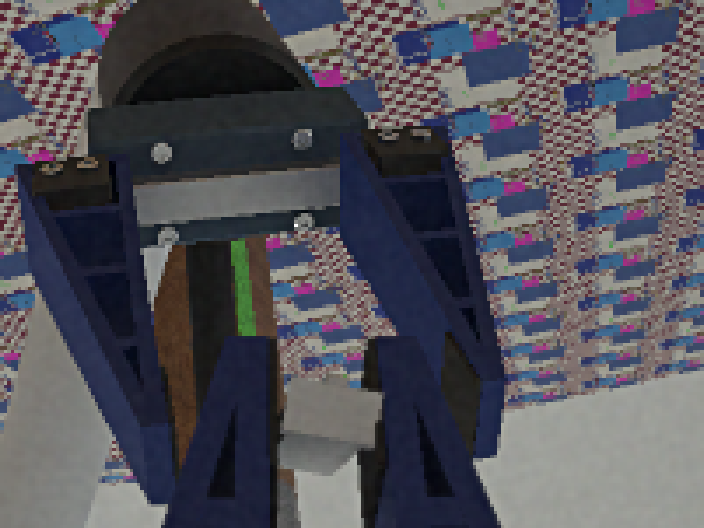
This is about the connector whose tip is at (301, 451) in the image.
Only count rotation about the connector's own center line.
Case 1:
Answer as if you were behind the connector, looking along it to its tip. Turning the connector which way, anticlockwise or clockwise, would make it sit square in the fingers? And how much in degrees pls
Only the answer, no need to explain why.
Anticlockwise, 10.2 degrees

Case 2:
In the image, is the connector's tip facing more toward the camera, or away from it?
Away
